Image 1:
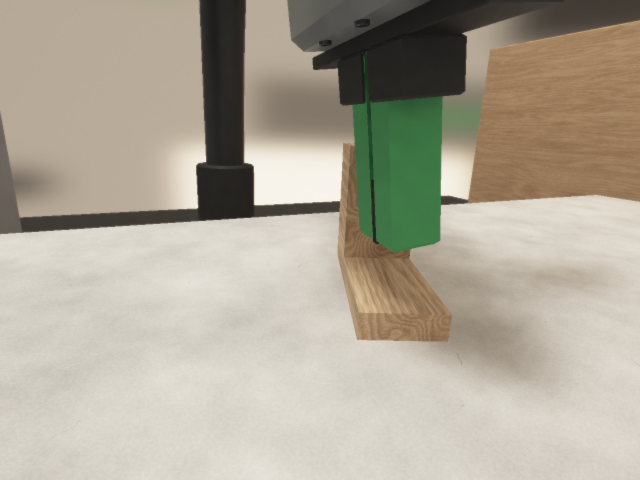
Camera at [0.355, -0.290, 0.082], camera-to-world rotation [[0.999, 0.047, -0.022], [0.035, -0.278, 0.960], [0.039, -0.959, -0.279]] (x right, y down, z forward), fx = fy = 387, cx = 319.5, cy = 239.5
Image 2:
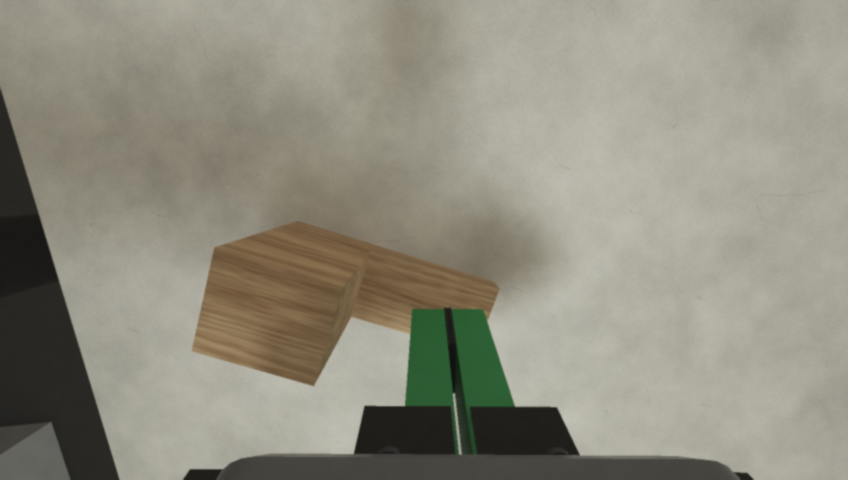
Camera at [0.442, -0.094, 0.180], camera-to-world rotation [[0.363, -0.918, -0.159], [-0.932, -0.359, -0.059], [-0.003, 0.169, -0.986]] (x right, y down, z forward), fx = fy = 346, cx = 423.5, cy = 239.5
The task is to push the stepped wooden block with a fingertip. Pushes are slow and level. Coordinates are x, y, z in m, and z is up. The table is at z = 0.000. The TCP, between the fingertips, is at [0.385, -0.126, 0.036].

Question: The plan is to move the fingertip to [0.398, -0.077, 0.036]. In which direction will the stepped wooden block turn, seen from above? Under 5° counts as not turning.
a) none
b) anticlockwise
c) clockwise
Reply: b

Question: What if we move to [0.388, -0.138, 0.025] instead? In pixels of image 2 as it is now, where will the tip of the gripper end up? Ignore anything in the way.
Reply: [469, 322]

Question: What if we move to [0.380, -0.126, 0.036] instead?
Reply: [442, 339]
